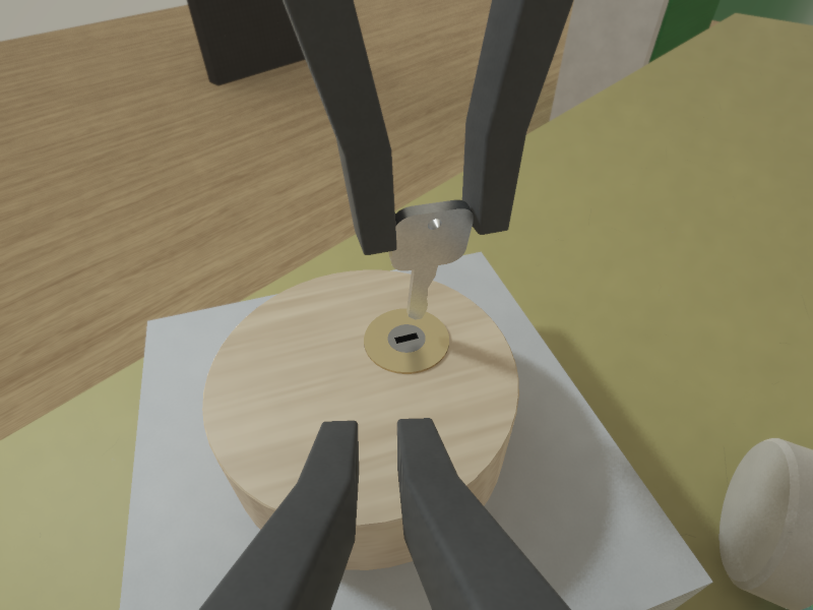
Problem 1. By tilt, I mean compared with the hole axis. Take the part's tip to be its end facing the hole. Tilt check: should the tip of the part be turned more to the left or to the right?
right

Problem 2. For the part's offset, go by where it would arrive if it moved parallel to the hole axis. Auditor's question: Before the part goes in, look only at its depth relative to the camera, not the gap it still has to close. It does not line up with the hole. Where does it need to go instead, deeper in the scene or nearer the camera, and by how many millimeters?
Nearer the camera, 3 mm

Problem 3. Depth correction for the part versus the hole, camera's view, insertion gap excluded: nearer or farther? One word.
nearer

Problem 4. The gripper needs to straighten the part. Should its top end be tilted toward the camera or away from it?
away

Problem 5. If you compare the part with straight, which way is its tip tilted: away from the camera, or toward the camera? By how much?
Away from the camera, 11 degrees

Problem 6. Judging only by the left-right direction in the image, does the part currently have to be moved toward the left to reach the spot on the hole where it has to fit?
Yes

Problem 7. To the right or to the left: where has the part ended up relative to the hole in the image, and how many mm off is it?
To the right, 4 mm
